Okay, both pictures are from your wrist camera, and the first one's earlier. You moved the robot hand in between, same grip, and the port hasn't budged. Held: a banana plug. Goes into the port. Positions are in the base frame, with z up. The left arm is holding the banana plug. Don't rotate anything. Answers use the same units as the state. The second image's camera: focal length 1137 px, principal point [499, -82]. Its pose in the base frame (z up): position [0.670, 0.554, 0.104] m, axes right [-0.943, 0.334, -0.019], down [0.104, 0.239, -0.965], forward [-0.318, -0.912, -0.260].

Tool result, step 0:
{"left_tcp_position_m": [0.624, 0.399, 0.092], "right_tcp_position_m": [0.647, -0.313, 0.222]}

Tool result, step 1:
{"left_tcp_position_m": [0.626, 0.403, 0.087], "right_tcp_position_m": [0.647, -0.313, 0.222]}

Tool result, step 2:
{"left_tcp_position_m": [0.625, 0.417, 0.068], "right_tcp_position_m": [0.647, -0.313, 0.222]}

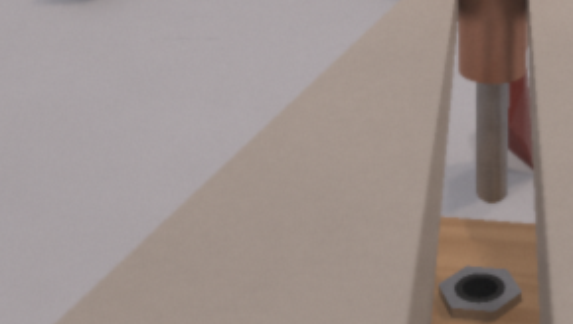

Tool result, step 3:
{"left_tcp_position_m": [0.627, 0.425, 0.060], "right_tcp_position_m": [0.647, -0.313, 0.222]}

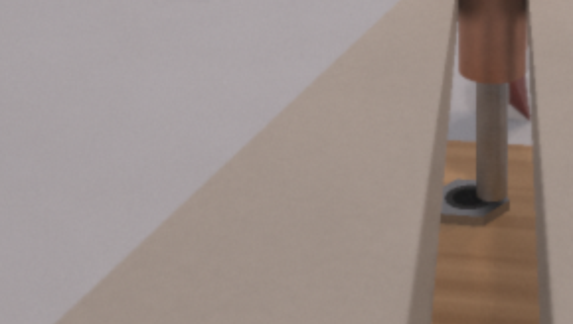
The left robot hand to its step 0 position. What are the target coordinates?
[0.624, 0.399, 0.092]

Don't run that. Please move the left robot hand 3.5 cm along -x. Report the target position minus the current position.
[-0.035, 0.000, 0.000]
